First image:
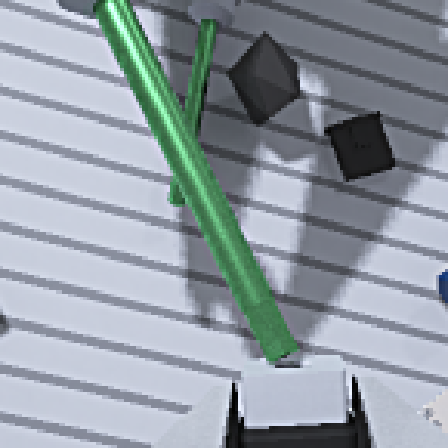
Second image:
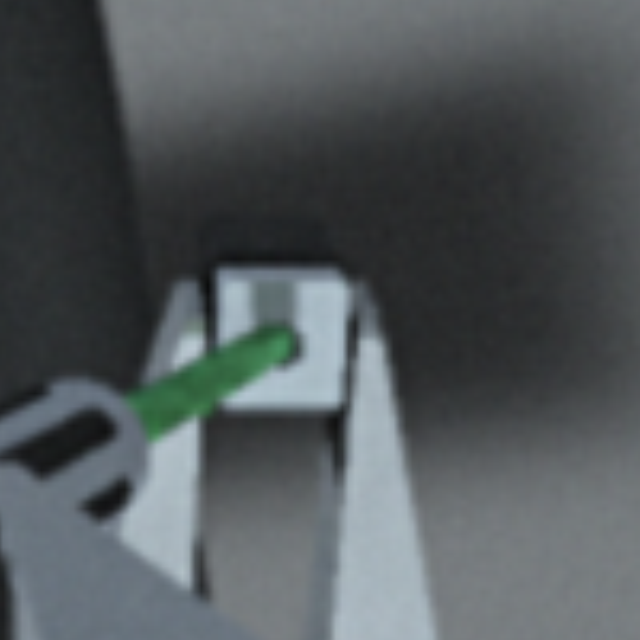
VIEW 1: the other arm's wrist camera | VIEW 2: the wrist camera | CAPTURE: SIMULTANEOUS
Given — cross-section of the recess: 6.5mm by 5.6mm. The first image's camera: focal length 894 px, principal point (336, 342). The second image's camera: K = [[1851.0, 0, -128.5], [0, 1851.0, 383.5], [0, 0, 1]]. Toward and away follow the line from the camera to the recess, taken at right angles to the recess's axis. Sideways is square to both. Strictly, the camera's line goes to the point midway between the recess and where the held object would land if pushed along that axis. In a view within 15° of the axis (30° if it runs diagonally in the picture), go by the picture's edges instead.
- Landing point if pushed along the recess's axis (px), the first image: (284, 364)
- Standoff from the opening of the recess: 1.2 mm
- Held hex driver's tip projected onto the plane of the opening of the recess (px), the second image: (271, 340)
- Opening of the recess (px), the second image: (283, 345)
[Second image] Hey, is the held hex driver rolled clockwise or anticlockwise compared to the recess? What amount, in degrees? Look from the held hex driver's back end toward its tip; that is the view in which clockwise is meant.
Hard to tell from this view: somewhere between 5° clockwise and 29° anticlockwise. A closer look or another angle would help.
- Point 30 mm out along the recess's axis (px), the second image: (310, 414)
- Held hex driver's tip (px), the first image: (283, 357)
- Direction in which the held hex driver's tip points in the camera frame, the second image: [0.48, -0.19, 0.86]
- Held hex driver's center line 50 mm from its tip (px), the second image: (142, 418)
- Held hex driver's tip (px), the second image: (272, 343)
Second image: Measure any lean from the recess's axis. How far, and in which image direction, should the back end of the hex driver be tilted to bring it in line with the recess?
19° to the right
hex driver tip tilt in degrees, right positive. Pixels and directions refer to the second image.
19
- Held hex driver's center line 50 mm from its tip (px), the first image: (150, 86)
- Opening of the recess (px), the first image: (293, 364)
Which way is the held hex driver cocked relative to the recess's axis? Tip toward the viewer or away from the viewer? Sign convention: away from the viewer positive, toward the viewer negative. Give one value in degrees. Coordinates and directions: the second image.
14
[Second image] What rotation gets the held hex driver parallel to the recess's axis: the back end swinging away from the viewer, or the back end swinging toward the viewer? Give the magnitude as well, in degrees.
Away, 14°
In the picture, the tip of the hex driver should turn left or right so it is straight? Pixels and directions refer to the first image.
left
